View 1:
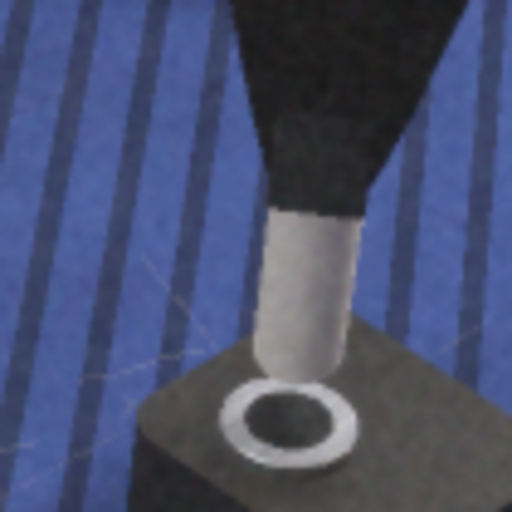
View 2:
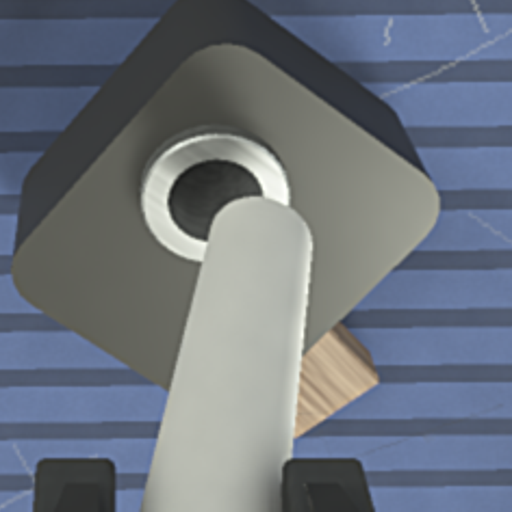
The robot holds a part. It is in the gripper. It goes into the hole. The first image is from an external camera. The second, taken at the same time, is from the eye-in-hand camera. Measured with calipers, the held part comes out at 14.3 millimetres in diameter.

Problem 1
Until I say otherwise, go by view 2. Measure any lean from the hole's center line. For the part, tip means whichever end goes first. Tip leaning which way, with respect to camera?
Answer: Away from the camera.
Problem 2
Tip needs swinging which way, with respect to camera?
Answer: Toward the camera.
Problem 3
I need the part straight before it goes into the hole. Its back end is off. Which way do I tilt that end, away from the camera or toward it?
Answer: Away from the camera.
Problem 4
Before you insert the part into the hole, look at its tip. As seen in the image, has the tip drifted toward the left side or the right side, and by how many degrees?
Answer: The right side, 12.9 degrees
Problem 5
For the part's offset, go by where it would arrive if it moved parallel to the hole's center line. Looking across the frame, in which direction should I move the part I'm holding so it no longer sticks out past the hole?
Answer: To the left.
